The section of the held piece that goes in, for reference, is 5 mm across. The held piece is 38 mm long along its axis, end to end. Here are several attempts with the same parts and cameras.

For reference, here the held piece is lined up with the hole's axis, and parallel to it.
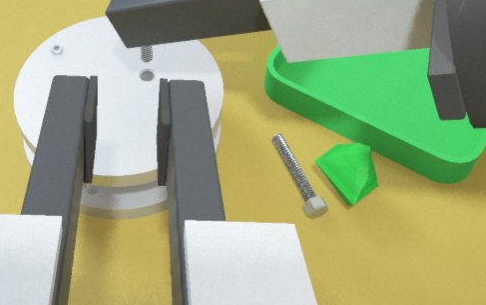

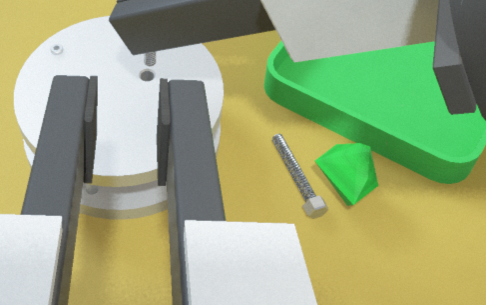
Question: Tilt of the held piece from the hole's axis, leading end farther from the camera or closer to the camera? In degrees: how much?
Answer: 2.9° farther
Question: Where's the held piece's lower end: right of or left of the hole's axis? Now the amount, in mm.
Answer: 1 mm right
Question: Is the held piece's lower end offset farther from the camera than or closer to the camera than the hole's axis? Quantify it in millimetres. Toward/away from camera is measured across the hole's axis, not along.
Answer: 3 mm closer
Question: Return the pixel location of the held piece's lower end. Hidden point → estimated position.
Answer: (150, 62)

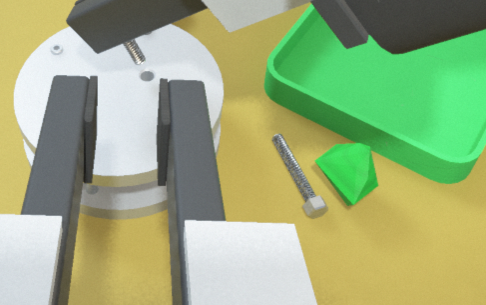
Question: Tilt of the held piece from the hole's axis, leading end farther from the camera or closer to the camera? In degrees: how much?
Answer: 7.9° closer
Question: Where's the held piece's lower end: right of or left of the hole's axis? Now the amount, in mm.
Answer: 2 mm left
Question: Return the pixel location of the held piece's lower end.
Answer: (140, 61)
